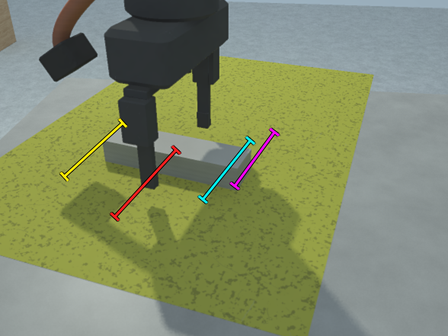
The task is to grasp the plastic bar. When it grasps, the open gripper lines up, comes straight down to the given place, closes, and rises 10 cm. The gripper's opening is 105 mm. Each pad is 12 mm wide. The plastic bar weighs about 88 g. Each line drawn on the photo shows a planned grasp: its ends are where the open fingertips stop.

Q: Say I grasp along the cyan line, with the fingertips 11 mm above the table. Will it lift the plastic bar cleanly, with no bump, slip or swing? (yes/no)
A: yes
